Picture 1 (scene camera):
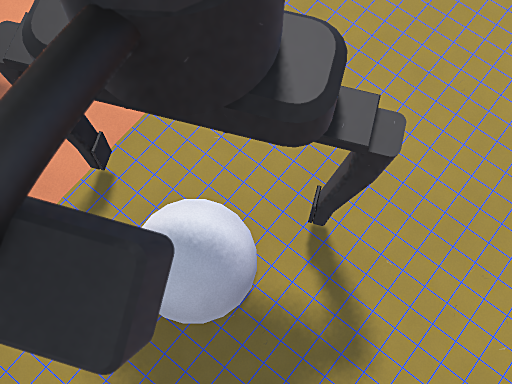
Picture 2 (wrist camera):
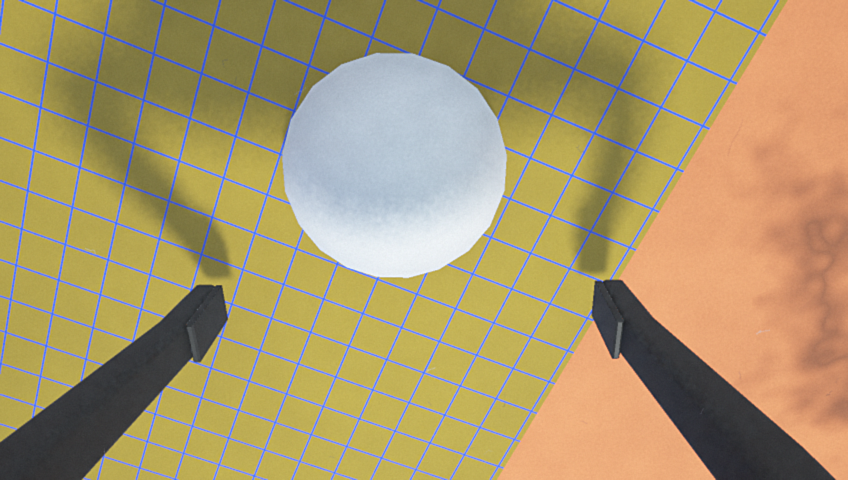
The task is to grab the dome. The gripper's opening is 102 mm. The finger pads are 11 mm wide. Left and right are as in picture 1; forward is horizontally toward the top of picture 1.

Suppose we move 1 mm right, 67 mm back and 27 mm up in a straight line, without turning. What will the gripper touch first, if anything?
Nothing
